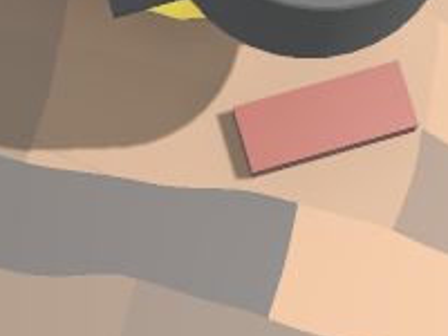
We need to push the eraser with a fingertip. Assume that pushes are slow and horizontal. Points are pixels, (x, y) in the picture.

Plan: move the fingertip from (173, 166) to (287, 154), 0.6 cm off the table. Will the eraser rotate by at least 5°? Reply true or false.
true
